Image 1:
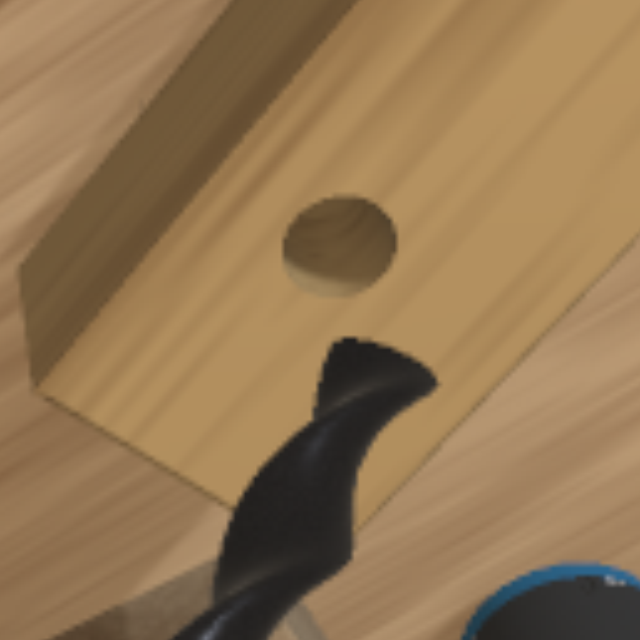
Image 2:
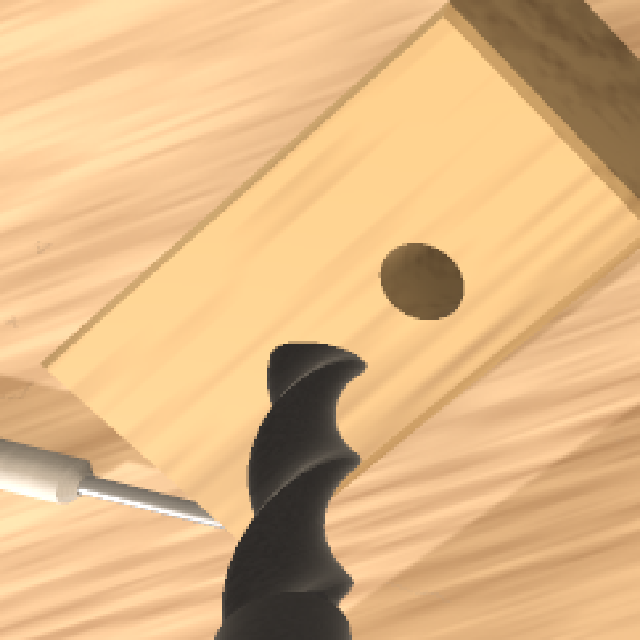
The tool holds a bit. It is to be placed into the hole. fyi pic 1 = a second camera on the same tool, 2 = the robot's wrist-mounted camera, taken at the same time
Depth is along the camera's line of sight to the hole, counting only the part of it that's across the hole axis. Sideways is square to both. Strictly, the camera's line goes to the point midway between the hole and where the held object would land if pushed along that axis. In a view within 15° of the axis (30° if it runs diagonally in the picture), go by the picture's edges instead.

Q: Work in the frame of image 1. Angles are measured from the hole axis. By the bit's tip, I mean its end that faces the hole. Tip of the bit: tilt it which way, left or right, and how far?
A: 28.3° to the left
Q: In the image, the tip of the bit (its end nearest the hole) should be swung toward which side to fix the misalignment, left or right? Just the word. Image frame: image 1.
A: left
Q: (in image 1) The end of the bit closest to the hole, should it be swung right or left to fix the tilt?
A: It should be swung left.
